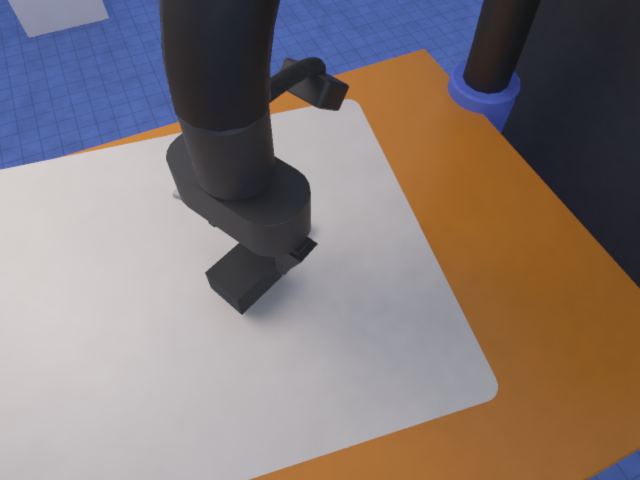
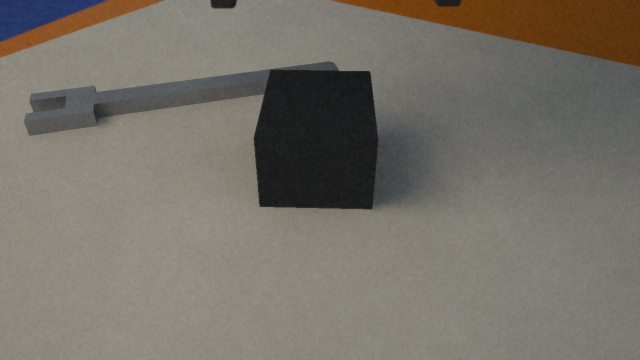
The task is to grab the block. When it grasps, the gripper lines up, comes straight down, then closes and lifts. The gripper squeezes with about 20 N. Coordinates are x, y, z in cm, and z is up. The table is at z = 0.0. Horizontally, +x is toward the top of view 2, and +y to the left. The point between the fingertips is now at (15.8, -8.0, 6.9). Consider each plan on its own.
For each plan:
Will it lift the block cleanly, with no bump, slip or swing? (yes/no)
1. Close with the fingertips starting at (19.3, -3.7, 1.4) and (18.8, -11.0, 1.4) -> no
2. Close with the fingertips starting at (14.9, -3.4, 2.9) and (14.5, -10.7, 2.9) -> yes
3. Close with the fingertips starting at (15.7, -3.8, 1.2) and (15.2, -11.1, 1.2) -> yes
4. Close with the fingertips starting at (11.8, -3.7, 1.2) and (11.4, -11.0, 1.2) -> yes
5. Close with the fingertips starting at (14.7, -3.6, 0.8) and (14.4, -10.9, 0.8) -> yes
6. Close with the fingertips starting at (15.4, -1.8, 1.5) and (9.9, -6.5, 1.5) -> no
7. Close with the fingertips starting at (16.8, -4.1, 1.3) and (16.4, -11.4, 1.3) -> yes
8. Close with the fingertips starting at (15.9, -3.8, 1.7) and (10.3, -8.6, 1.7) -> no
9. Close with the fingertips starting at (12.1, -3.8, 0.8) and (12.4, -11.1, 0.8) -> yes
